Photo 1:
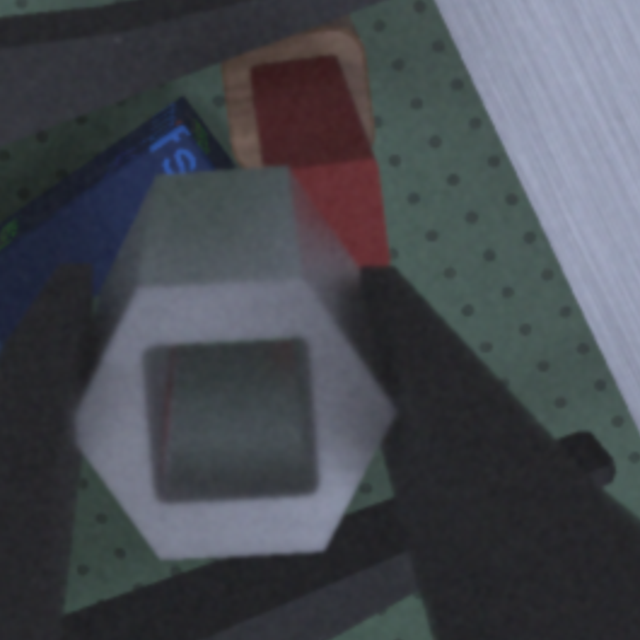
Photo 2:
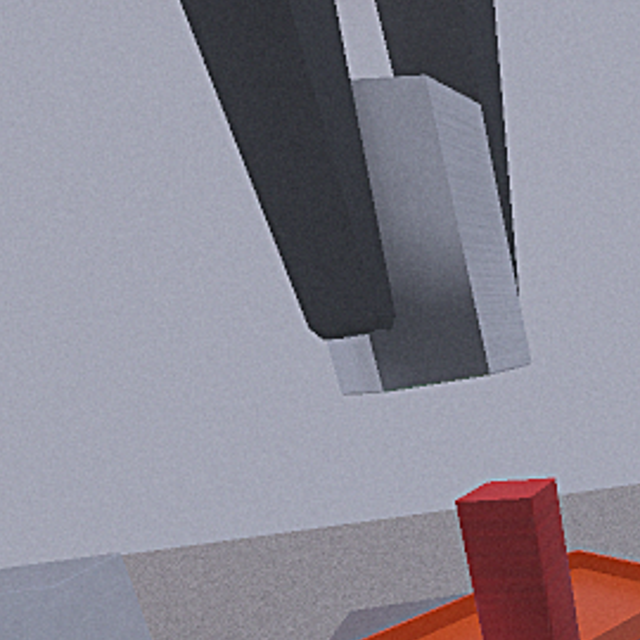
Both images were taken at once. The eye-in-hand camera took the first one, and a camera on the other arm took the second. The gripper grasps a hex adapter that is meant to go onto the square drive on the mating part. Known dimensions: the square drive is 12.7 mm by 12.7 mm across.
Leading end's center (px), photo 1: (230, 278)
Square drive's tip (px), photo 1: (327, 220)
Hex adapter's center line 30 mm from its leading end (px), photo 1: (230, 404)
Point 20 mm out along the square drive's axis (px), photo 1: (343, 289)
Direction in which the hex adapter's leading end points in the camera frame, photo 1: [0.05, -0.13, 0.99]
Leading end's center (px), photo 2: (440, 379)
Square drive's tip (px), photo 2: (507, 489)
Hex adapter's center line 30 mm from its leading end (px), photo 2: (382, 139)
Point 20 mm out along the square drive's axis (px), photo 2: (485, 363)
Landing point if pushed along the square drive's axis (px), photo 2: (465, 509)
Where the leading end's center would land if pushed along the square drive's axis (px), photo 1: (227, 215)
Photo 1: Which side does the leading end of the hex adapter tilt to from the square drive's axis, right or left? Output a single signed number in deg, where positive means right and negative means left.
1
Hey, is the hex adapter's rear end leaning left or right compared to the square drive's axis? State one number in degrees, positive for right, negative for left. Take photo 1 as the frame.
-1
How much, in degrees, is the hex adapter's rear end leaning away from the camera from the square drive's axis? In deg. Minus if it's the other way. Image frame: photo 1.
-2
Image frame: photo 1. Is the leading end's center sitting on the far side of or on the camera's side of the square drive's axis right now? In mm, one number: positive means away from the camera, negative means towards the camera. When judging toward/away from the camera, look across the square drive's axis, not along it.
-2.1
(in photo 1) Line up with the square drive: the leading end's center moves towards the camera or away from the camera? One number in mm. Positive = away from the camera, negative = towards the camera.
2.1
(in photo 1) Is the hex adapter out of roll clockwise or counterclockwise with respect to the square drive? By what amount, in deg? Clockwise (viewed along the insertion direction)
Clockwise, 3°
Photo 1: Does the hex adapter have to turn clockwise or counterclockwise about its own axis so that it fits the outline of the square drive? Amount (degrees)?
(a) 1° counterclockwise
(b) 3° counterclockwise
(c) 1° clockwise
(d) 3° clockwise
b
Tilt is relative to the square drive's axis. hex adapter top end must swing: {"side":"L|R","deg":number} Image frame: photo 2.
{"side":"R","deg":2}
